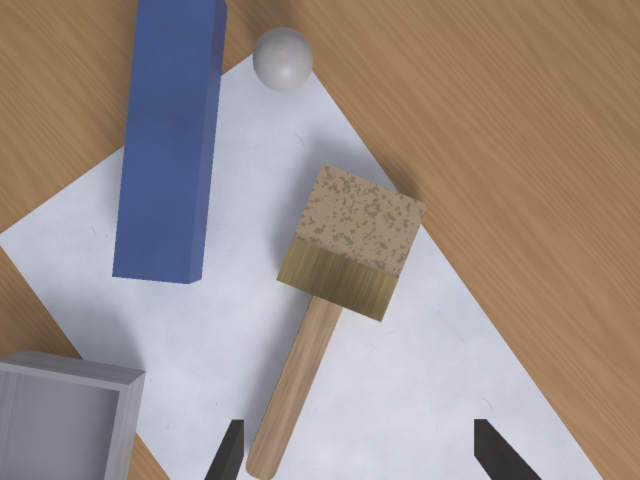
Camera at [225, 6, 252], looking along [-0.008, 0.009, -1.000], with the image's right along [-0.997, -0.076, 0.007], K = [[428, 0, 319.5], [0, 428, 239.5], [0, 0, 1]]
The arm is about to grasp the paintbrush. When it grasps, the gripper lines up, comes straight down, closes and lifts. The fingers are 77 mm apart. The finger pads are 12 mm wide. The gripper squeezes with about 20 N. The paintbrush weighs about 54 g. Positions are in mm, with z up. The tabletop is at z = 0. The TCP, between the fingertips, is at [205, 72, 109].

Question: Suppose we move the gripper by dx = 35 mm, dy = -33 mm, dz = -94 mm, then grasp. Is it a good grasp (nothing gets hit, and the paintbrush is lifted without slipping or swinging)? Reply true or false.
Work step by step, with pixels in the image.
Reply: Open fingertips: [214, 293] and [353, 293]
Their height above the table: 15 mm
Way in: clear.
Between the pads: nothing. They close 2 mm short of it.
Answer: false

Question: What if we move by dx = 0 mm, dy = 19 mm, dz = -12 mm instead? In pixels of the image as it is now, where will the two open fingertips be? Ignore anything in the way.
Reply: [246, 472] and [457, 471]
